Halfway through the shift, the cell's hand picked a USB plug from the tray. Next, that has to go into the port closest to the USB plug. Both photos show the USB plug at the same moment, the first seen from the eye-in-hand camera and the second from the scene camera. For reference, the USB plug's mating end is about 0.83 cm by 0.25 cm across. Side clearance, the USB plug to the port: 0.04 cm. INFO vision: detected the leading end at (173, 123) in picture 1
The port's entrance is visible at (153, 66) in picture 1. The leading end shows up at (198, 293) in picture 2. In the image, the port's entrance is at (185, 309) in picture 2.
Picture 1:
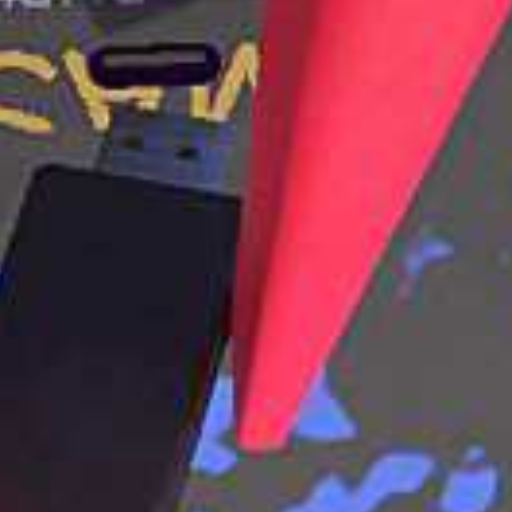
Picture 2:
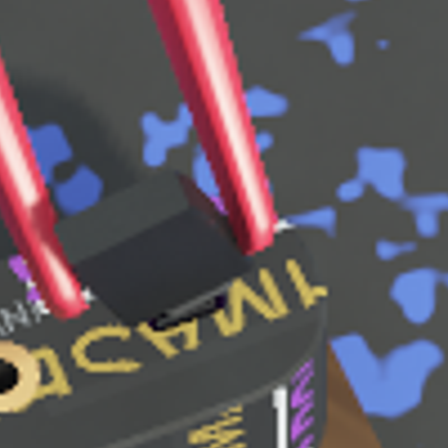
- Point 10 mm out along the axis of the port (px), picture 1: (159, 158)
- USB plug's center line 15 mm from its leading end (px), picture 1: (115, 304)
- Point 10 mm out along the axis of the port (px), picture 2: (182, 261)
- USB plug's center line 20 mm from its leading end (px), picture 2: (156, 251)
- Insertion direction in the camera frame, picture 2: [0.01, 0.52, 0.85]
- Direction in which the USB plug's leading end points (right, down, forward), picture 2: [0.20, 0.23, 0.95]
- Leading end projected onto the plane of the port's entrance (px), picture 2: (199, 315)
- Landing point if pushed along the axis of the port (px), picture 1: (170, 81)
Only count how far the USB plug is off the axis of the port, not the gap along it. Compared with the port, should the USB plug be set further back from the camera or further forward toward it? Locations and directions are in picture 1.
Further forward
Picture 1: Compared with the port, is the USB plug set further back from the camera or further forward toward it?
Further back
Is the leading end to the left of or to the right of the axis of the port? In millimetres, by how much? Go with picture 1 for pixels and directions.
Right, 1.0 mm
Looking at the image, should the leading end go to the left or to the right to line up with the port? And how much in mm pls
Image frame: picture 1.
Left, 1.0 mm
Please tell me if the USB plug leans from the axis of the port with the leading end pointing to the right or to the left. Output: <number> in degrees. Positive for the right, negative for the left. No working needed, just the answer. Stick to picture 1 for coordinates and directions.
17.4
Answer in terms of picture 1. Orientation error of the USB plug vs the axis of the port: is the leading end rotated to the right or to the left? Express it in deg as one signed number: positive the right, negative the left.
17.4
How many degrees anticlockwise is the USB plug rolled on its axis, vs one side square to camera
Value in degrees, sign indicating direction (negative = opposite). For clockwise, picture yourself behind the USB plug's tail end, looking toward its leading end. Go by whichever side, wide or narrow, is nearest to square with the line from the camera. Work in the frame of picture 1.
14.0
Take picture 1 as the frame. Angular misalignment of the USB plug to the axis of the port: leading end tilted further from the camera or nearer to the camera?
Nearer
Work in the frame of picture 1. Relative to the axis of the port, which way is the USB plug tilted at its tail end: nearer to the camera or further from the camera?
Further
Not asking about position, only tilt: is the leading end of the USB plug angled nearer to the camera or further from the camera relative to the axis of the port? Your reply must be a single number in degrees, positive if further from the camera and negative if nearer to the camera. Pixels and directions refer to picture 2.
17.4
